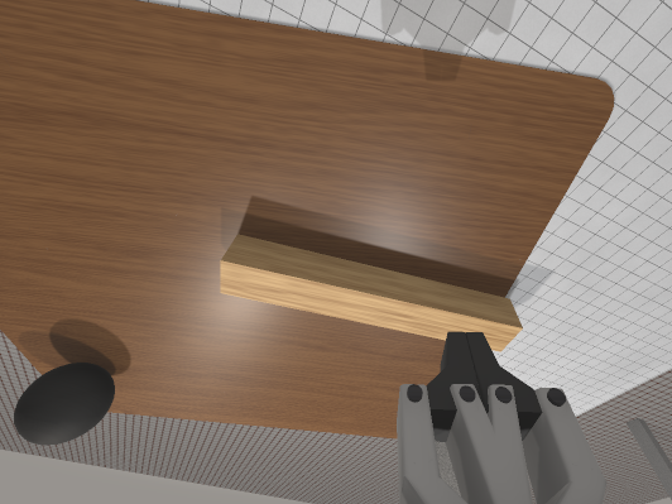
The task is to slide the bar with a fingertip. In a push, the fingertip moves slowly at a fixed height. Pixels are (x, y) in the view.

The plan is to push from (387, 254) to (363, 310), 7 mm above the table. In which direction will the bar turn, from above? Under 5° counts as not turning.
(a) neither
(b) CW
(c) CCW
c
